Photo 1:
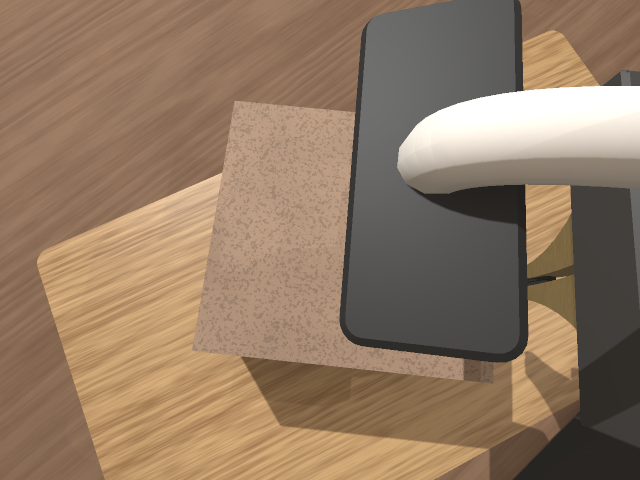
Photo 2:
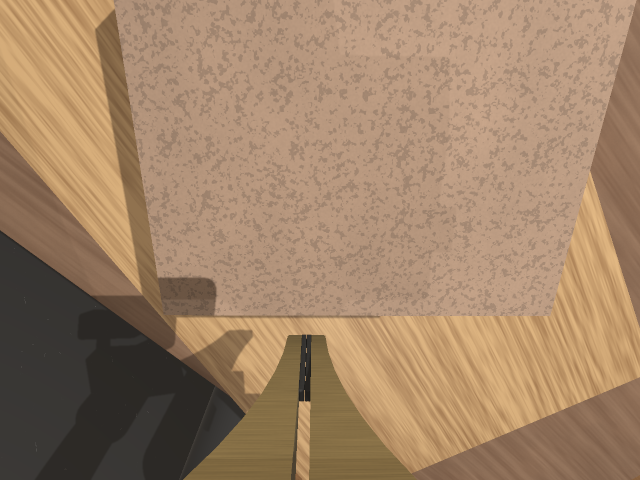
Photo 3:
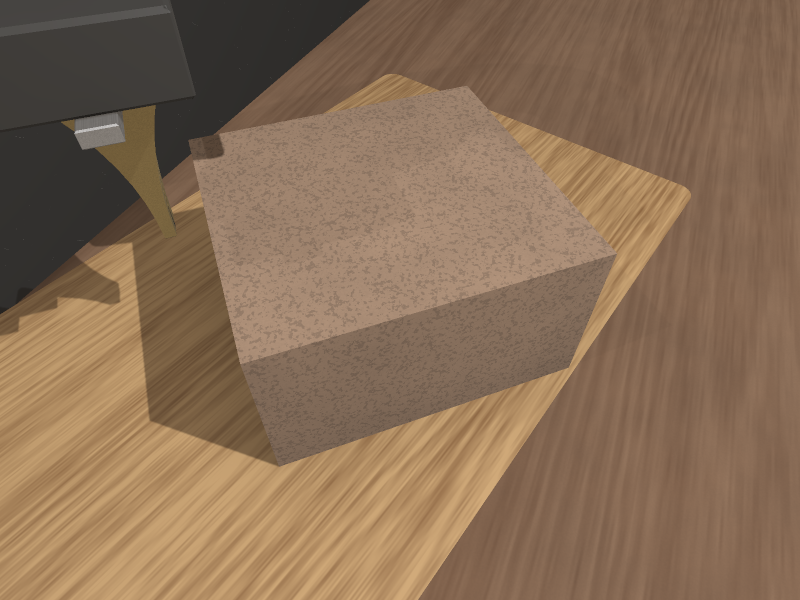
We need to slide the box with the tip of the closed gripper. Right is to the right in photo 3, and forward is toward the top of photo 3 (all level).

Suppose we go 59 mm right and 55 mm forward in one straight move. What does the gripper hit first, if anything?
The box
